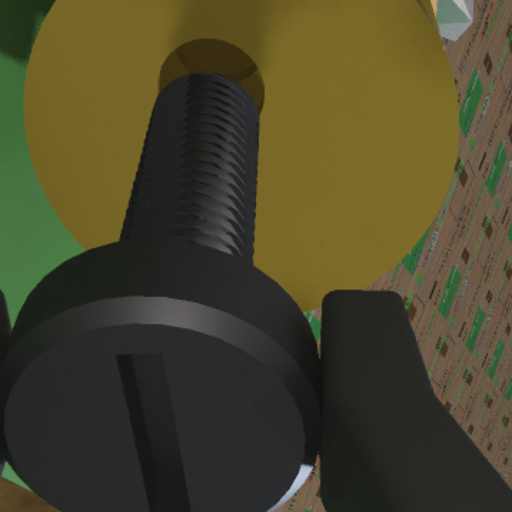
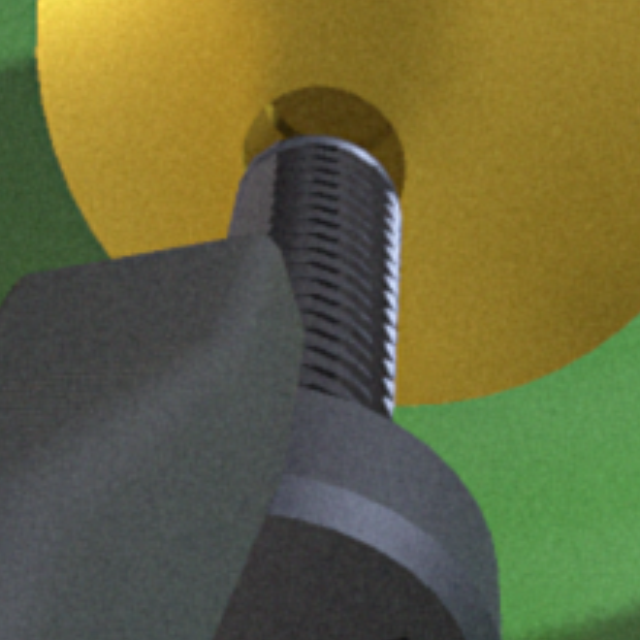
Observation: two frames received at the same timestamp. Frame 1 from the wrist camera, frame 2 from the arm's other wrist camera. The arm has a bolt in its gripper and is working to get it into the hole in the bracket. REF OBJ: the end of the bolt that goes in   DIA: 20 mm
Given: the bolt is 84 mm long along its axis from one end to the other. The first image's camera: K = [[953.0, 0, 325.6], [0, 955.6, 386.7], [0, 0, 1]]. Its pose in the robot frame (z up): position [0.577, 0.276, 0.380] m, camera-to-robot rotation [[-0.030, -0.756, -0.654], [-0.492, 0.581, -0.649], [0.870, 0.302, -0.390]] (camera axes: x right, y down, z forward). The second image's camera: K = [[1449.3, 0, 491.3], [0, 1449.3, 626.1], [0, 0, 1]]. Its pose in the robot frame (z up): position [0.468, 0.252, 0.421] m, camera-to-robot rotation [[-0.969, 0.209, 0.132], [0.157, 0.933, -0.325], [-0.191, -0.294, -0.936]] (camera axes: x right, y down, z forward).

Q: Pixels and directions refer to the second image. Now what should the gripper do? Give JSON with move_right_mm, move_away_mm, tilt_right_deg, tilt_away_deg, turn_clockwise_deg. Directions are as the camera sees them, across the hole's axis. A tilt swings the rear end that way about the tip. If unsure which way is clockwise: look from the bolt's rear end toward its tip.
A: {"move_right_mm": -0.1, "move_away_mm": 0.0, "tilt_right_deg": 1, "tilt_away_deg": 0, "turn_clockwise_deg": 0}
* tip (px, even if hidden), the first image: (206, 122)
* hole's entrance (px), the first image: (211, 91)
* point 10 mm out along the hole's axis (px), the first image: (207, 114)
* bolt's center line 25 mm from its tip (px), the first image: (195, 189)
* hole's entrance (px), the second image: (324, 168)
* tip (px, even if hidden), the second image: (319, 212)
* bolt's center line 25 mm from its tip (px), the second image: (305, 314)
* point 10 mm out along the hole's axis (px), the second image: (319, 202)
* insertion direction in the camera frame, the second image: [-0.04, -0.65, 0.76]
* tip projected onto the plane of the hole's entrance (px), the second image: (325, 167)
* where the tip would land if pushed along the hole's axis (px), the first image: (211, 92)
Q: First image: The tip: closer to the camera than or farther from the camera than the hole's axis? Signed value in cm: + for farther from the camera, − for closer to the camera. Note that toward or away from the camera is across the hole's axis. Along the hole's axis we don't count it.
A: +0.01
